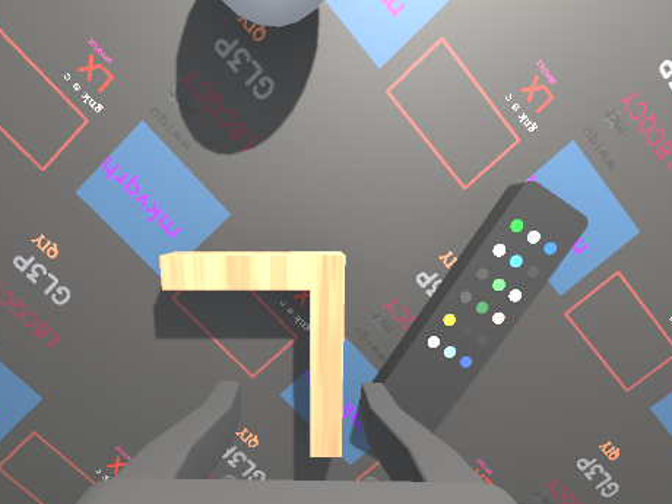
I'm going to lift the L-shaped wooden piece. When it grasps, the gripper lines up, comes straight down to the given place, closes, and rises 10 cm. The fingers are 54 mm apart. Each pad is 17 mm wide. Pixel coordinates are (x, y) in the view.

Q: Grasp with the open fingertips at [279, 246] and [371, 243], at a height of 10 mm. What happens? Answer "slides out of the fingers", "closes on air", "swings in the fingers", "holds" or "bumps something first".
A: bumps something first
